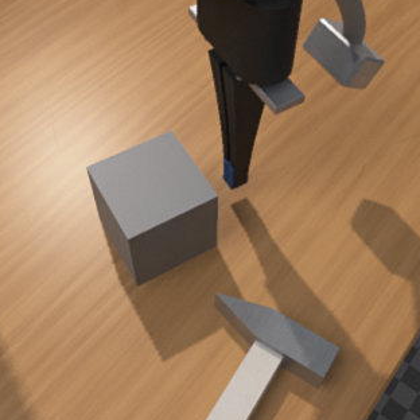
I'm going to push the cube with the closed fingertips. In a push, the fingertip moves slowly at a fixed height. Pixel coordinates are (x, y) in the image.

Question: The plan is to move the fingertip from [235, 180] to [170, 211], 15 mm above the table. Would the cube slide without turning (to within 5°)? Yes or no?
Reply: Yes

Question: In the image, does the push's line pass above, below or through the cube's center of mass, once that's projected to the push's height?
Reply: Through it

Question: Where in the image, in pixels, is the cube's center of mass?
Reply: [154, 208]

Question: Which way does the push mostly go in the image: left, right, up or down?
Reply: left
